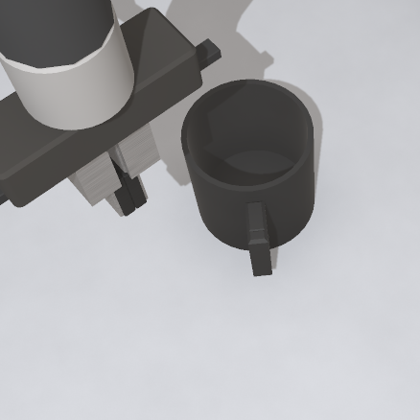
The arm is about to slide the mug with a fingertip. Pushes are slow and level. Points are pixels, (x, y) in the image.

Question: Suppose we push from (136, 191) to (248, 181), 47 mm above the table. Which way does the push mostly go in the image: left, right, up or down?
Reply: right

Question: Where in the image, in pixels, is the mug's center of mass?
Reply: (253, 181)

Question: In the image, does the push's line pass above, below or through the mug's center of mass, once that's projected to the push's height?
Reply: Below it

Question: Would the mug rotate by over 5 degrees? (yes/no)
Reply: yes
